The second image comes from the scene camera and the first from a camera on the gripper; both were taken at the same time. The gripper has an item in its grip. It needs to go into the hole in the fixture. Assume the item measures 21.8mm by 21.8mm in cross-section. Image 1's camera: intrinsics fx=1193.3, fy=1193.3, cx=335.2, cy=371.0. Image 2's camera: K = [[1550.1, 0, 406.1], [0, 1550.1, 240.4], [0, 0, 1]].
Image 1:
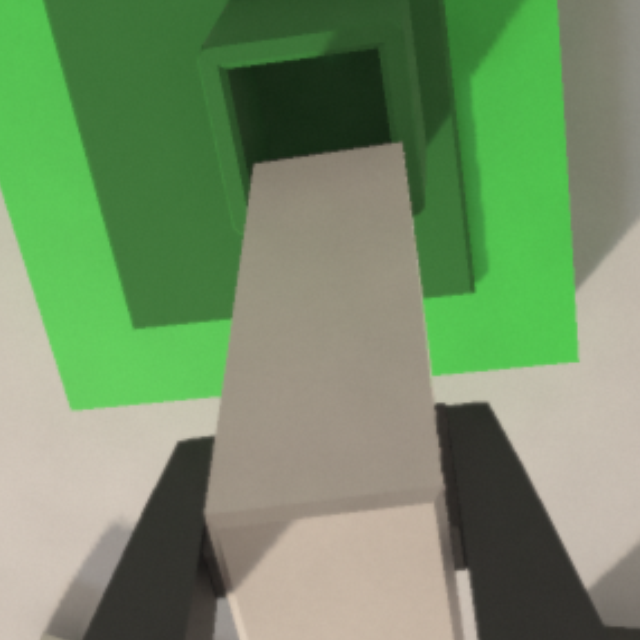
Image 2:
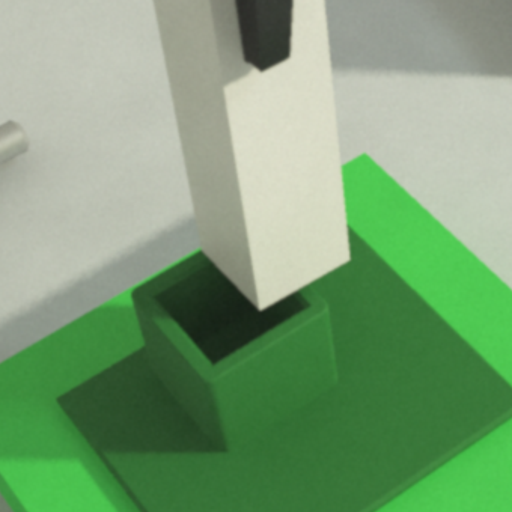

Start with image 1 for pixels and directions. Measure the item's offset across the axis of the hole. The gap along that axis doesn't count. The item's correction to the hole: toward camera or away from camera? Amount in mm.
Toward camera, 12 mm.

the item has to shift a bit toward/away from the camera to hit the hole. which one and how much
toward, 12 mm

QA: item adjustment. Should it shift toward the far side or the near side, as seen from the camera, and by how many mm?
Near side, 12 mm

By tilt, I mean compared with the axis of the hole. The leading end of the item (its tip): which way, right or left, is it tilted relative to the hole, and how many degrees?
Left, 4°

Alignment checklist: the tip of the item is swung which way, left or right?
left

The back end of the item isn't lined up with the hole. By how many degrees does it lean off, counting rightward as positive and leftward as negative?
+4°

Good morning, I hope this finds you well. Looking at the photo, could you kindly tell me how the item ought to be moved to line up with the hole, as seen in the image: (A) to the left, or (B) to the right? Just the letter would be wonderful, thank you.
A

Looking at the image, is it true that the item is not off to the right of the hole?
No
